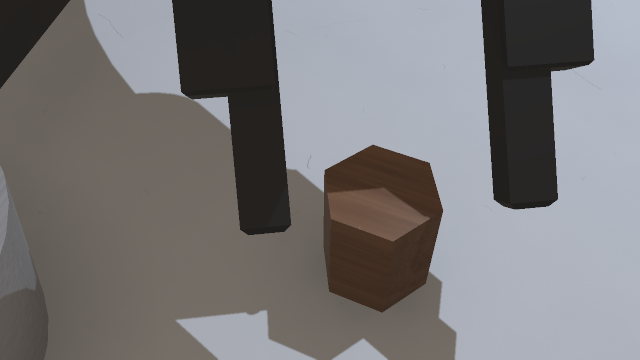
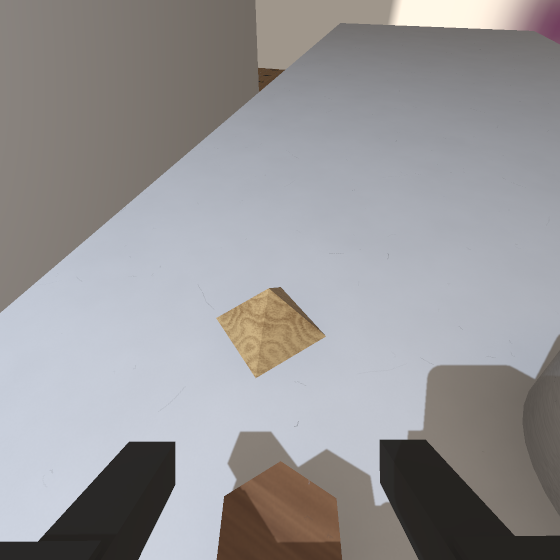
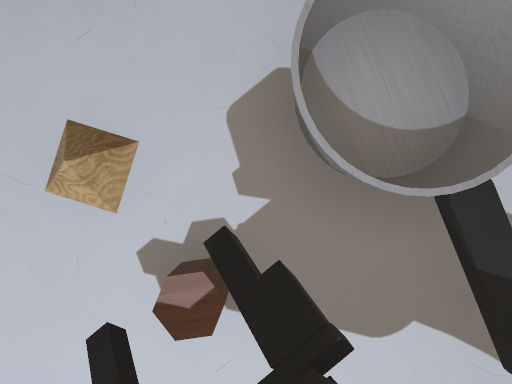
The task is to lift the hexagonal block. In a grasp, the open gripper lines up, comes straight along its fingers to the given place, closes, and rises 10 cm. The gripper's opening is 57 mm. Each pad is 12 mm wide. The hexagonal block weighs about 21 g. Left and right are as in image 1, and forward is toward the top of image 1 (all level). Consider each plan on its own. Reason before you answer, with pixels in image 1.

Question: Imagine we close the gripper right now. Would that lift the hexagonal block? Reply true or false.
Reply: Open fingertips: (290, 228) and (502, 208)
Their height above the table: 47 mm
Way in: clear.
Between the pads: nothing. They close 6 mm short of it.
Answer: false

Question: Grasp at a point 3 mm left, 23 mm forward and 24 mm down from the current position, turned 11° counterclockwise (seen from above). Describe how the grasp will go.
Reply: Open fingertips: (289, 227) and (457, 185)
Their height above the table: 23 mm
Way in: clear.
The fingers overlap it by 19 mm from their tips.
Width at the pads: 32 mm
Once gripped, the pads press on it about 5° from head-on.
Weight: about 21 g
Center of mass: (377, 229)
The pads can hold that.
Answer: It's held firmly, and lifts cleanly.

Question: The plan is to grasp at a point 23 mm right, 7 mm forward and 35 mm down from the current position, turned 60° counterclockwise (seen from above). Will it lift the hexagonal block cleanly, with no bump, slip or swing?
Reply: Open fingertips: (432, 345) and (480, 203)
Their height above the table: 13 mm
Way in: clear.
The fingers overlap it by 43 mm from their tips.
Width at the pads: 31 mm
Once gripped, the pads press on it head-on.
Weight: about 21 g
Center of mass: (377, 229)
The pads can hold that.
Answer: Yes

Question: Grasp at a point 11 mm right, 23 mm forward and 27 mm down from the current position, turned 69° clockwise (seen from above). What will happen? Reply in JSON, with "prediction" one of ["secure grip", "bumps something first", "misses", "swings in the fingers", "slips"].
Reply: Open fingertips: (373, 156) and (472, 281)
Their height above the table: 20 mm
Way in: clear.
The fingers overlap it by 11 mm from their tips.
They meet a corner or a slope.
That's too steep for friction to hold.
Answer: {"prediction": "slips"}

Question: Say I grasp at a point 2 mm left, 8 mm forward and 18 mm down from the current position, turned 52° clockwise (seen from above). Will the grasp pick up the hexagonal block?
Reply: Open fingertips: (314, 180) and (459, 292)
Their height above the table: 30 mm
Way in: clear.
The fingers overlap it by 19 mm from their tips.
Width at the pads: 33 mm
Once gripped, the pads press on it head-on.
Weight: about 21 g
Center of mass: (377, 229)
The pads can hold that.
Answer: Yes.

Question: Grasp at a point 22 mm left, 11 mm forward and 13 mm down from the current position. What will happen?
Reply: Open fingertips: (218, 223) and (411, 205)
Their height above the table: 34 mm
Way in: a finger hits the hexagonal block at (404, 163).
Answer: A finger hits the hexagonal block on the way in.
